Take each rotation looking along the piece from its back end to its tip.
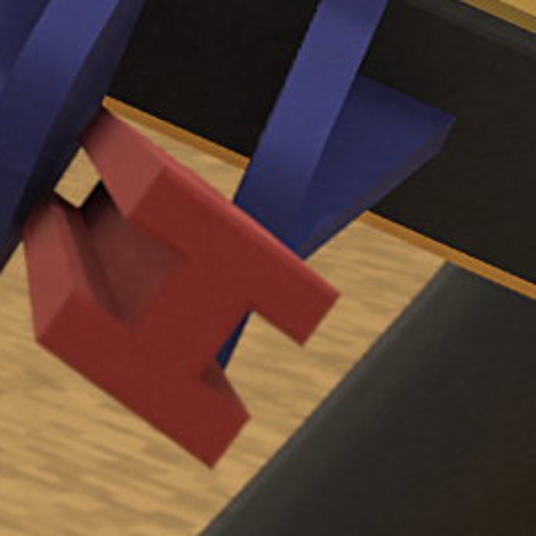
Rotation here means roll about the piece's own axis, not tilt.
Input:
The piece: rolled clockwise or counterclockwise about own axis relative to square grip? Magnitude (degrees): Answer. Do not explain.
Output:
counterclockwise, 13 deg
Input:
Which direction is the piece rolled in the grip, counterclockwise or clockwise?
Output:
counterclockwise
